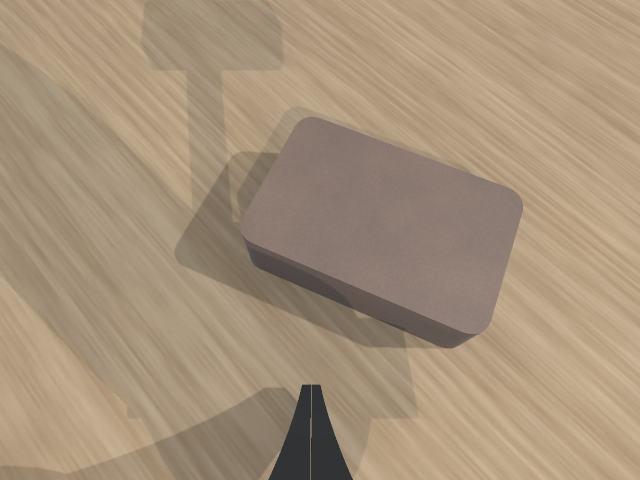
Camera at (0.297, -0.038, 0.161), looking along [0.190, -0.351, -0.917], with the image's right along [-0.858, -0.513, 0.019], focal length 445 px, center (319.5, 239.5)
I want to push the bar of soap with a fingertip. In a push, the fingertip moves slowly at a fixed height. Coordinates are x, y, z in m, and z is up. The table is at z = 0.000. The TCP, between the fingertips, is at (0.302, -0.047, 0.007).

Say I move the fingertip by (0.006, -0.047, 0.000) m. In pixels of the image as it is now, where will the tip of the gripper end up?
(364, 274)

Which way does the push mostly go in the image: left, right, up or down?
up

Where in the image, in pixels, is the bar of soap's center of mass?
(378, 229)

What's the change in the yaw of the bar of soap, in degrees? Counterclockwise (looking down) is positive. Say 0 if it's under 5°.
0

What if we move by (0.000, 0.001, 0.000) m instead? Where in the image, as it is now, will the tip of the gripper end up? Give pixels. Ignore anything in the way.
(309, 401)
